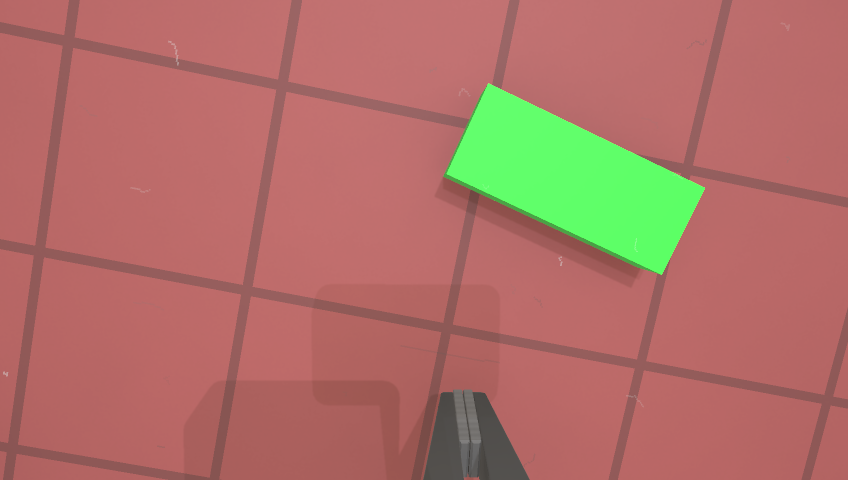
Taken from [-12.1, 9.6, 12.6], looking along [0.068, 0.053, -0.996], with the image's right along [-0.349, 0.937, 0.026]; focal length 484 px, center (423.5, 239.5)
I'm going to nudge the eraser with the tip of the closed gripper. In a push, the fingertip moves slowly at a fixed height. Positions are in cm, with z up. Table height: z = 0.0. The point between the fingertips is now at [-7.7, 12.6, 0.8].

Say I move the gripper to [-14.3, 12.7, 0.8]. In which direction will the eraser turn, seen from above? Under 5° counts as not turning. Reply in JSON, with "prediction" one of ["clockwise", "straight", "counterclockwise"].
{"prediction": "clockwise"}
